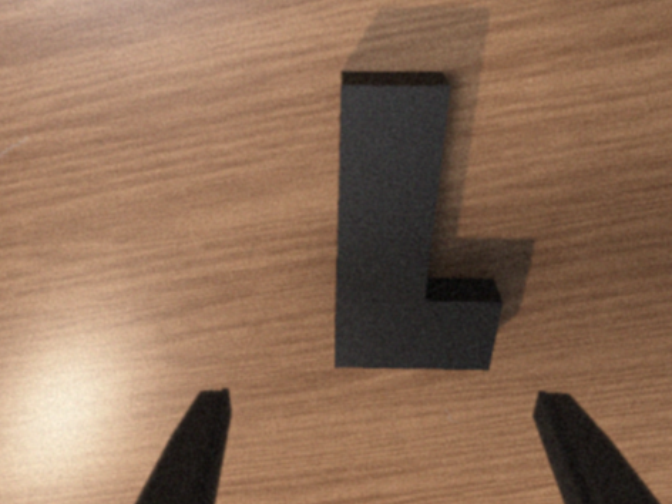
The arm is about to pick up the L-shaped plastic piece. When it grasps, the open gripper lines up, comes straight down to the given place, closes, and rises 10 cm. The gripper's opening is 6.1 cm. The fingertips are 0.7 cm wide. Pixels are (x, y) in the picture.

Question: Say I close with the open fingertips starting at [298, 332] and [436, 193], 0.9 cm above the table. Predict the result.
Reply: A finger hits the L-shaped plastic piece on the way in.
